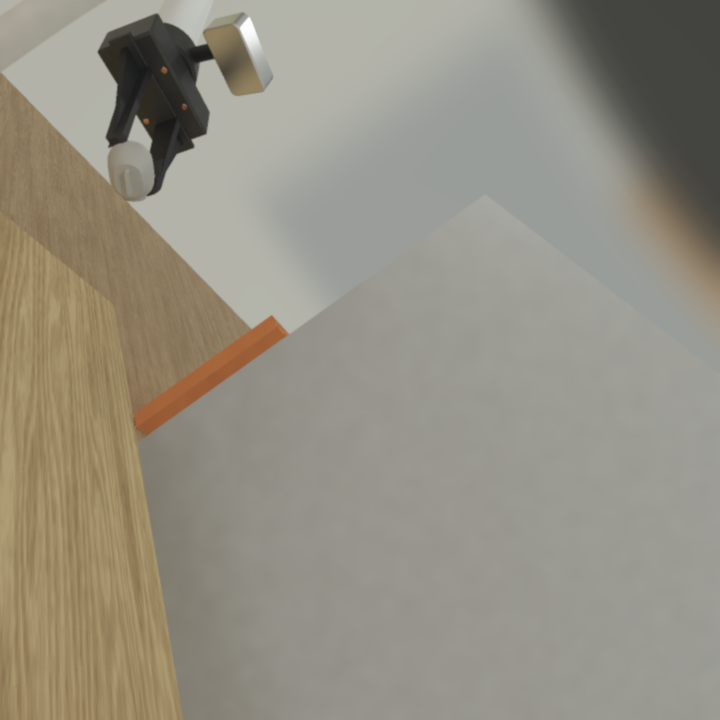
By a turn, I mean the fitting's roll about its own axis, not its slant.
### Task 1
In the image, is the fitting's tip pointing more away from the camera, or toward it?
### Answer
Toward
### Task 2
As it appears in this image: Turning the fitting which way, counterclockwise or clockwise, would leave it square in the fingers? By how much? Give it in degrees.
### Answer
Counterclockwise, 26 degrees
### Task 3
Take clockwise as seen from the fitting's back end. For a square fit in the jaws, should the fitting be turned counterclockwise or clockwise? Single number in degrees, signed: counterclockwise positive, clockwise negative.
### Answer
-26
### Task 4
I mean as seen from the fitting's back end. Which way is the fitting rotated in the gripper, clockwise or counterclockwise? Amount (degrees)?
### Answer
Counterclockwise, 26 degrees
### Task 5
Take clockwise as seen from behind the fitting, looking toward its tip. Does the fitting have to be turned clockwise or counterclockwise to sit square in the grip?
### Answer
Clockwise
